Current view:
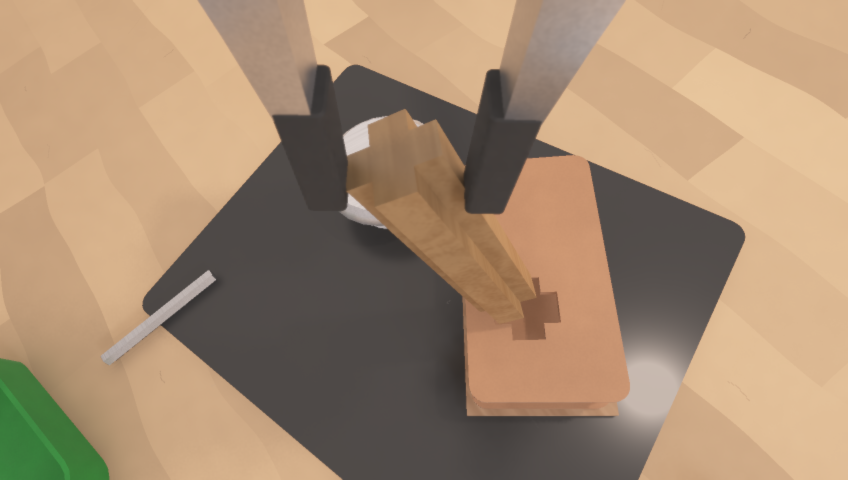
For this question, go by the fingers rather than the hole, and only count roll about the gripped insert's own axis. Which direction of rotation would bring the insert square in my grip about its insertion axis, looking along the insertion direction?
Clockwise
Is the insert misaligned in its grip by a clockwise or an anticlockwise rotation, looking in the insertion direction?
Anticlockwise
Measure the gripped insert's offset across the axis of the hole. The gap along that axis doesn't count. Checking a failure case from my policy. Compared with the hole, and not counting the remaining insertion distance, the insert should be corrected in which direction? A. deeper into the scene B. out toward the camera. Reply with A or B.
B
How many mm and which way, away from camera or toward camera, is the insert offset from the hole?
1.9 mm away from the camera.
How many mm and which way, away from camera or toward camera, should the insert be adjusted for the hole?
1.9 mm toward the camera.
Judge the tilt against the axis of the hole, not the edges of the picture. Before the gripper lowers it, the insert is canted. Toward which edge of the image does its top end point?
Left
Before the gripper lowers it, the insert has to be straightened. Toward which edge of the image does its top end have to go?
Right
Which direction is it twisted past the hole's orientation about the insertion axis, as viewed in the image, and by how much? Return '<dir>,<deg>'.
counterclockwise,8
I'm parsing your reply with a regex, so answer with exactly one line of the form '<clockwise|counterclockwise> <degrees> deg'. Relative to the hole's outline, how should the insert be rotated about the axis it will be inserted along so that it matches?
clockwise 8 deg
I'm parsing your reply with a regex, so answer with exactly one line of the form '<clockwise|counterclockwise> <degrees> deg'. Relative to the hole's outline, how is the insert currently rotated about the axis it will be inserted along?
counterclockwise 8 deg
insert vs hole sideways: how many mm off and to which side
9.6 mm, left
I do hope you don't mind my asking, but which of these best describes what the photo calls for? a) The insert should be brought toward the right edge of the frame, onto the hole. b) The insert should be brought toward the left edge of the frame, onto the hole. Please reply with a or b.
a
